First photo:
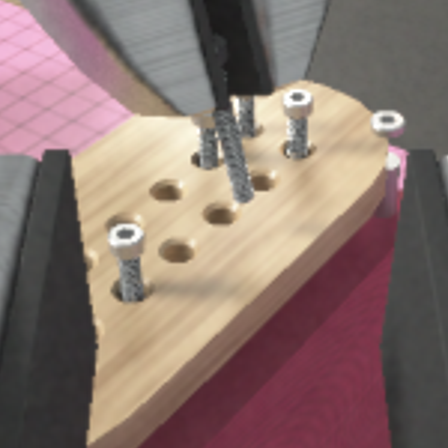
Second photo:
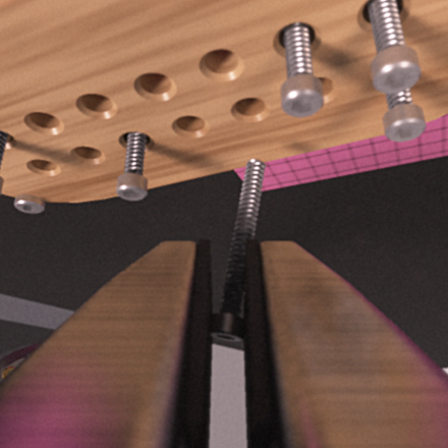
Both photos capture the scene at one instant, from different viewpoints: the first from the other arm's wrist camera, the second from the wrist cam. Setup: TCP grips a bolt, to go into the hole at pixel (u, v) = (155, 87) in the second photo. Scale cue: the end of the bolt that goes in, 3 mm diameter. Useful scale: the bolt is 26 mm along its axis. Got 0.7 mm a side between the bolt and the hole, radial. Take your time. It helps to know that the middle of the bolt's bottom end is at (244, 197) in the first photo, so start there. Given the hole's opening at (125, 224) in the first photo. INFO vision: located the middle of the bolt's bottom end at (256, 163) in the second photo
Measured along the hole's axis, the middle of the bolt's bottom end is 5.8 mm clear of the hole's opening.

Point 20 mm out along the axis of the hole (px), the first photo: (111, 105)
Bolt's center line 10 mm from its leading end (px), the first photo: (230, 141)
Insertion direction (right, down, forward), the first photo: [0.03, 0.85, 0.52]
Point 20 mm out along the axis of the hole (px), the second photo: (143, 224)
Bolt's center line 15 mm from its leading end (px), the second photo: (239, 257)
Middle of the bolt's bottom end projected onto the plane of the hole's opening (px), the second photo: (255, 131)
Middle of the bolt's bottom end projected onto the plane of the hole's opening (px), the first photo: (245, 230)

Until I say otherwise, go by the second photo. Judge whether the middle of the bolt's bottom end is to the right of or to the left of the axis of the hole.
Right

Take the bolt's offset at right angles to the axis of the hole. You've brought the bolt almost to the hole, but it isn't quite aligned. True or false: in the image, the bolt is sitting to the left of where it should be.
False

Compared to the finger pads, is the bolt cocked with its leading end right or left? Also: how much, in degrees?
Right, 10°

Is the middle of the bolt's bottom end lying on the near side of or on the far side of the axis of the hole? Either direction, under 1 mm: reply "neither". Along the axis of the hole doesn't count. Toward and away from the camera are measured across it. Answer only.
Far side

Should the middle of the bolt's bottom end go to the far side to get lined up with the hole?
No

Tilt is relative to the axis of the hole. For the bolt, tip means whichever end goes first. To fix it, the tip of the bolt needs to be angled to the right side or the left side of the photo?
It needs to be angled to the left side.

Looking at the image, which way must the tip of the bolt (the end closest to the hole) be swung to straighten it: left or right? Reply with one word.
left

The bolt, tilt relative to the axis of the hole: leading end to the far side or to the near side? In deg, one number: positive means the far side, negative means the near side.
0

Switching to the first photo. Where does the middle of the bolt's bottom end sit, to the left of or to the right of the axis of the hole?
Right

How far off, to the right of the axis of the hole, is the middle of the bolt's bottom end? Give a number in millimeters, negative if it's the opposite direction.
16.9
